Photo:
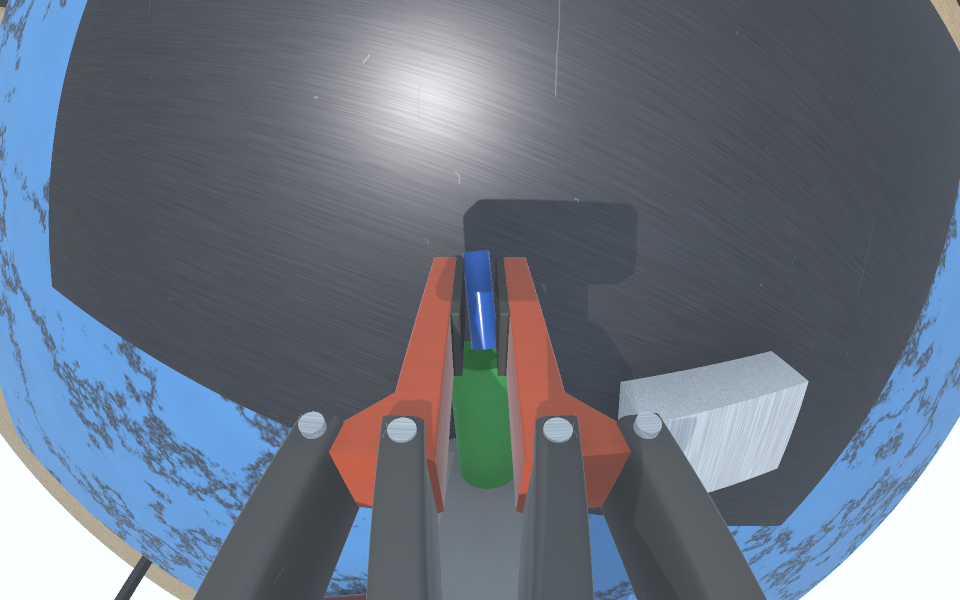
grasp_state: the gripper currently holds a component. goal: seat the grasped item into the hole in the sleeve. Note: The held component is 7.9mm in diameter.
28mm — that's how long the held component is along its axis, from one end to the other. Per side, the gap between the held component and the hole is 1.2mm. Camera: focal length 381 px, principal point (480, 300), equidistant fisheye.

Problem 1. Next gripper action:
Tilt the component's tail end 3° to the right and 16° nearer to the camera, pivoting on its tip. Move the component 1 mm to the left and 4 mm further from the camera. Then slide it straight in.
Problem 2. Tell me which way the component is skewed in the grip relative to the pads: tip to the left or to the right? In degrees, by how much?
right, 6°
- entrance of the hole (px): (482, 353)
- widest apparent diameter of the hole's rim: 33 px
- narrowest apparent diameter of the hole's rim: 15 px
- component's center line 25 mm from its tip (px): (476, 262)
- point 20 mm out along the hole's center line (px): (479, 291)
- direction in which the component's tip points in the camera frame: [0.10, 0.99, 0.07]
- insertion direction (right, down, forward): [0.05, 0.94, 0.34]
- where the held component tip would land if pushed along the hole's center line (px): (485, 358)
